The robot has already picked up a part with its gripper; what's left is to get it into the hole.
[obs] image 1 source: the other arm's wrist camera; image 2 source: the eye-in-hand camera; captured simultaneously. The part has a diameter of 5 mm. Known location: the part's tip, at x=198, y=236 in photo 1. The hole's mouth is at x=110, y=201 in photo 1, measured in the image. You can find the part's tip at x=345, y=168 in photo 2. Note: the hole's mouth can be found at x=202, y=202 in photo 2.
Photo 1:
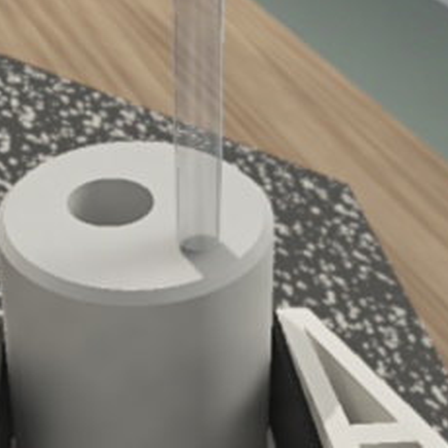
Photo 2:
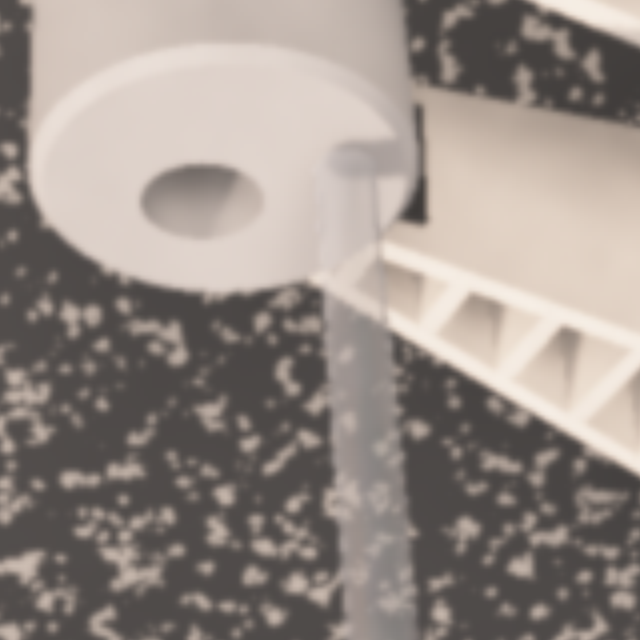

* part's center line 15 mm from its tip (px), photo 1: x=197, y=112
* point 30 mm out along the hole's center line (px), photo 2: x=211, y=518
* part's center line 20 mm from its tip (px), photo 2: x=361, y=375
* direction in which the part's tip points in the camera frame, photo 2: [-0.07, -0.86, 0.50]
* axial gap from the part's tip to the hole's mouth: 0.9 mm
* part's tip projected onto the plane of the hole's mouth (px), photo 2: x=344, y=159
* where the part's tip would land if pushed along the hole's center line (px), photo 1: x=198, y=243
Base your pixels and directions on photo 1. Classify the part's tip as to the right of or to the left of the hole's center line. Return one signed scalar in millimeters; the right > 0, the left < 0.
+9.8
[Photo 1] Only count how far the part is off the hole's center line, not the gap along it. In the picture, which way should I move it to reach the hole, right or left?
left
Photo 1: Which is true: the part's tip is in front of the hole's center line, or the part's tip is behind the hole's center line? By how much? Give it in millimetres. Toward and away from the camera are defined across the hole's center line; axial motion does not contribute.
8.3 mm in front
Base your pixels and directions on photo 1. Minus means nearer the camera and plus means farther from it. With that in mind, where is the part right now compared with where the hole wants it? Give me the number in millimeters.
-8.3 mm
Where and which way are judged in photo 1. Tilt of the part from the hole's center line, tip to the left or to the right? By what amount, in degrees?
0 deg
